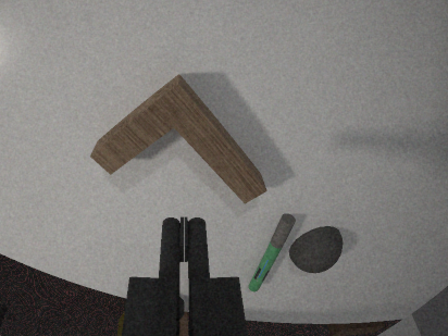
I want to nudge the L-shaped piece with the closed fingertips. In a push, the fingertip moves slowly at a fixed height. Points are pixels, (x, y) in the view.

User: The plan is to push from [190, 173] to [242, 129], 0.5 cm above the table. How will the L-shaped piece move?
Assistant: It slides, and turns counterclockwise by about 35° (seen from above).
